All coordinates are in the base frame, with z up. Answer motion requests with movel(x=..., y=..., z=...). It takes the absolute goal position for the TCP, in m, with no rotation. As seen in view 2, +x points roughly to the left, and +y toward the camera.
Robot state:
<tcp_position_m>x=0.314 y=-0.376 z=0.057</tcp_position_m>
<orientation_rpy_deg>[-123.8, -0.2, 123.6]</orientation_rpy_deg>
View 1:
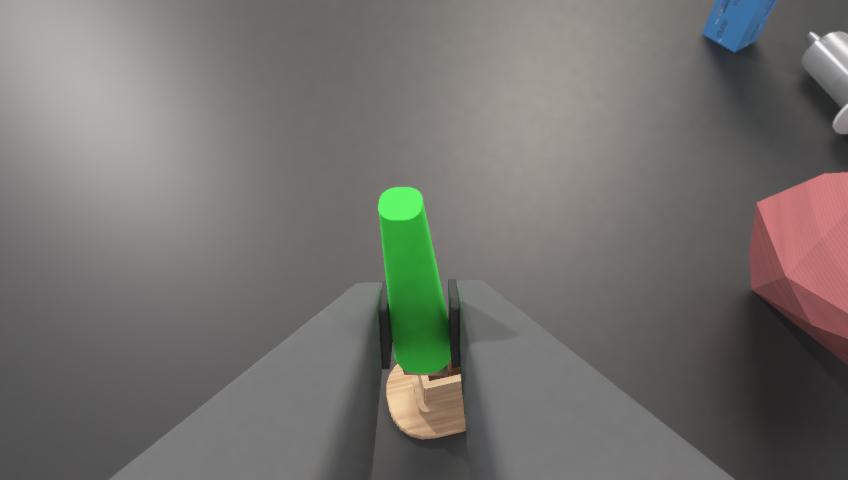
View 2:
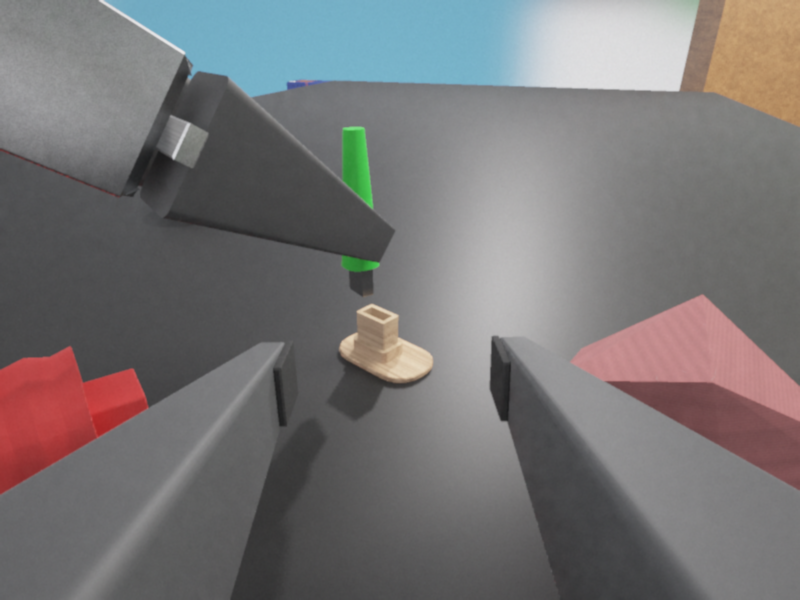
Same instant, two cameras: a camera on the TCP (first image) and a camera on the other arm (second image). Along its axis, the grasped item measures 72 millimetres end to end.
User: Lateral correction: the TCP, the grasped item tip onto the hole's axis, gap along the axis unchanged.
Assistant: movel(x=0.307, y=-0.373, z=0.057)
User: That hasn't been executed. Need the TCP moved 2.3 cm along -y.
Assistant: movel(x=0.314, y=-0.399, z=0.057)
